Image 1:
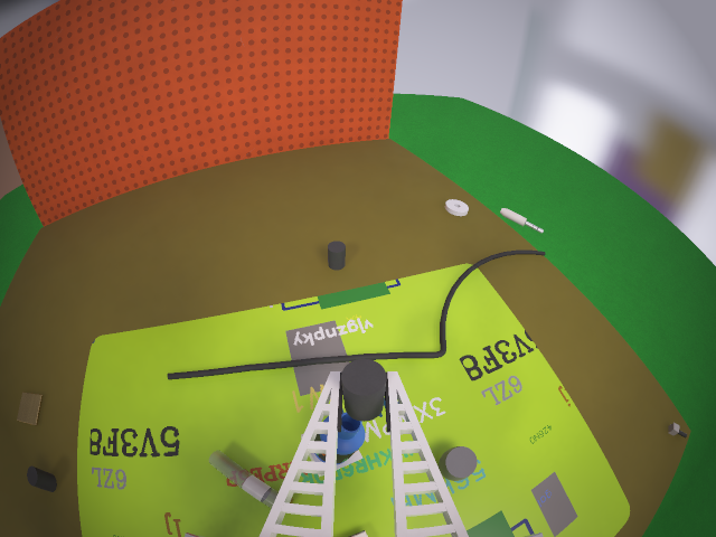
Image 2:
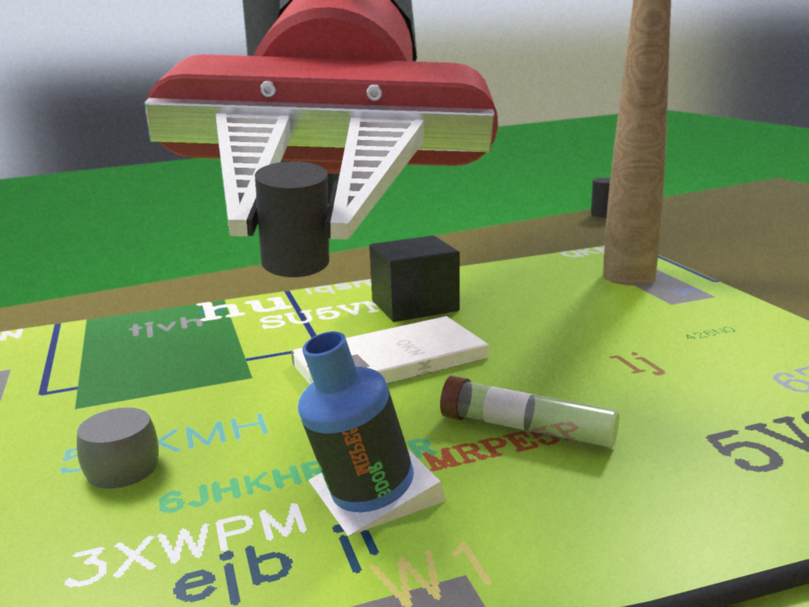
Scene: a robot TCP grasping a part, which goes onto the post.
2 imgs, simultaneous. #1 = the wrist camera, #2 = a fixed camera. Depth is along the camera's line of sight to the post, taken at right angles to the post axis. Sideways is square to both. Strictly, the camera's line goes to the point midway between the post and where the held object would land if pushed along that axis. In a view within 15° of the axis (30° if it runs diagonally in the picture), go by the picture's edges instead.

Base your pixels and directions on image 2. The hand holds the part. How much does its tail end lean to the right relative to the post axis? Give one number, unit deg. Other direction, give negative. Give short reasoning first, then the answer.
Leading end at x=295, y=261
20 mm back along its center line: x=291, y=187
If it were straight, that would be at x=269, y=188
The difference has a component of 21.2 px to the right
At about 4.19 px/mm, that's 21.2 / 4.19 = 5.1 mm
Its tail end leans asin(5.1 / 20) = 15° that way, so its leading end points to the left
=> 15

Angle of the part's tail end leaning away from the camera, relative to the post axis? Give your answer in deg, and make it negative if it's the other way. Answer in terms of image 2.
-7

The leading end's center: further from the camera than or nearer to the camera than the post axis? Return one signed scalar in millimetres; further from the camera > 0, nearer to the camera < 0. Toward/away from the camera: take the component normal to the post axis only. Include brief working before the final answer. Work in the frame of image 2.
Image 2: leading end at x=295, y=261, post at x=323, y=343
Image 1: leading end at x=363, y=404, post at x=350, y=422
Let g be the gap along the axis, d the offset away from image 2's camera, and s the offset to the right in image 2
s ≈ 0.2 mm
In image 2 it looks 21.8 mm out along the axis: 0.88 g + 0.47 d = 21.8
In image 1 it looks 9.9 mm out along the axis: 0.42 g - 0.64 d - 0.64 s = 9.9
Solving: g = 24.5 mm, d = 0.4 mm
=> 0.4

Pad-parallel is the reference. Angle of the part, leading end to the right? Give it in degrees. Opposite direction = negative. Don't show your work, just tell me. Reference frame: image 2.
0
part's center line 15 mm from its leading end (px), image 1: x=363, y=387
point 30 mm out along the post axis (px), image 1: x=367, y=398
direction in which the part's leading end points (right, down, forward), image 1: [0.00, 0.83, 0.55]
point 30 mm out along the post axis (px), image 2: x=288, y=242
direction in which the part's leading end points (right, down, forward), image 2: [-0.03, 0.86, 0.51]
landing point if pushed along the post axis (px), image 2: x=323, y=341
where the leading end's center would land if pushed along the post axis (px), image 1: x=350, y=423
